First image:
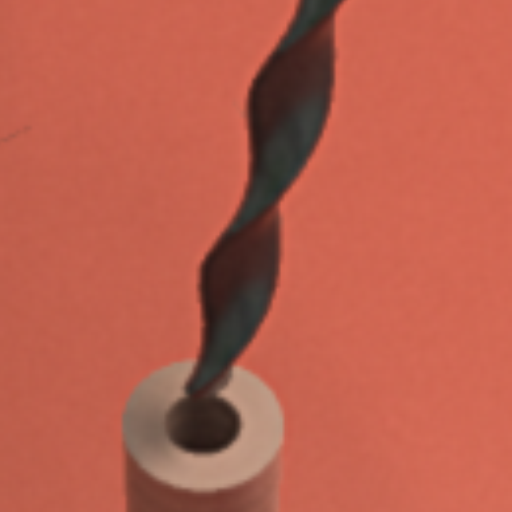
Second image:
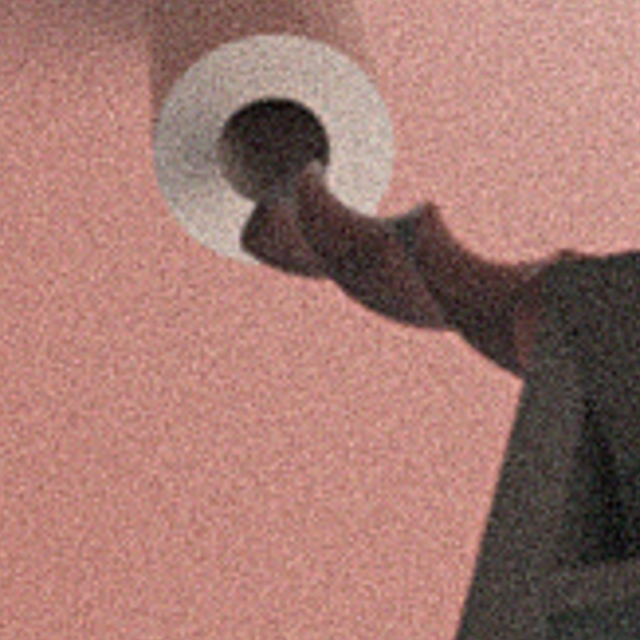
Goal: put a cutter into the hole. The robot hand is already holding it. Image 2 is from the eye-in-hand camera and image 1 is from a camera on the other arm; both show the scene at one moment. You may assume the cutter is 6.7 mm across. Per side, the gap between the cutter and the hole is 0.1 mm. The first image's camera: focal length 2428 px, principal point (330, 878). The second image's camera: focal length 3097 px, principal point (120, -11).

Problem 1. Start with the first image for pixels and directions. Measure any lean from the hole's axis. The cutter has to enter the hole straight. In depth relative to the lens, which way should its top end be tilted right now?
Toward the lens
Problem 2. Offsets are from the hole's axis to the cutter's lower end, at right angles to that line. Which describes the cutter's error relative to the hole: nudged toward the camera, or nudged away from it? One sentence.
It's nudged toward the camera.
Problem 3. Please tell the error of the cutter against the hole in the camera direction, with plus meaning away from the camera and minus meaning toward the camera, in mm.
-1 mm
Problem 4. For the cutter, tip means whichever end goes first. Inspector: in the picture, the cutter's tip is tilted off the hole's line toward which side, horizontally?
Left
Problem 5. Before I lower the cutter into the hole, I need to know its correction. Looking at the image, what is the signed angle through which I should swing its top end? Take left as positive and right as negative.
13°
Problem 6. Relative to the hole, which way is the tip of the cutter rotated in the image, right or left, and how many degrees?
Left, 13 degrees
